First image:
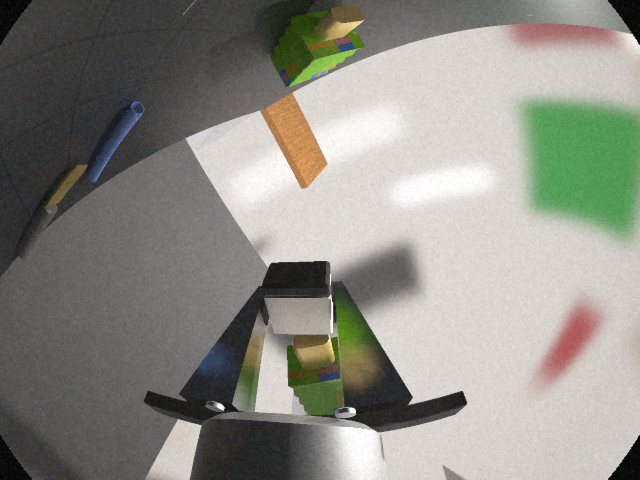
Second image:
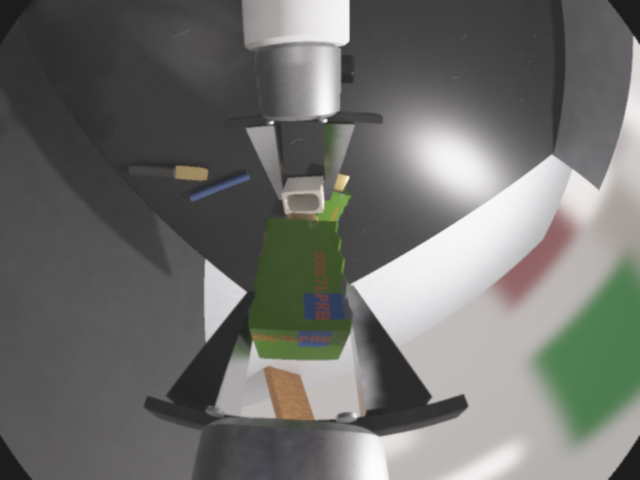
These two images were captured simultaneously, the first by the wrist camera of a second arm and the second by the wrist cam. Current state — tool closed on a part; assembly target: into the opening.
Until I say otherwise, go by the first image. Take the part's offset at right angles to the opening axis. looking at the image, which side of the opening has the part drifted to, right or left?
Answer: right

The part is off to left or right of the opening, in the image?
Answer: Right

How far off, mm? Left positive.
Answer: -2 mm

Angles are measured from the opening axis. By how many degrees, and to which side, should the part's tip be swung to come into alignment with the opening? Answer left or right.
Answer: 6 degrees, right

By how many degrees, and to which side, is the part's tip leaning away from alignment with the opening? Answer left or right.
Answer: 6 degrees, left

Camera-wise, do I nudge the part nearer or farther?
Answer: nearer
